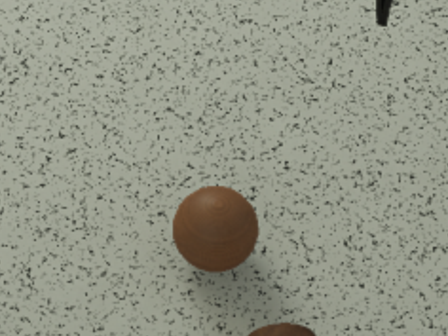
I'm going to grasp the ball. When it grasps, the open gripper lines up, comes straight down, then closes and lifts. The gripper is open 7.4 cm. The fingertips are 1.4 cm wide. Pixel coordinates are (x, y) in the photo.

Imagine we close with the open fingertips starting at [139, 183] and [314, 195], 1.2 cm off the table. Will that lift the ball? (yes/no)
no
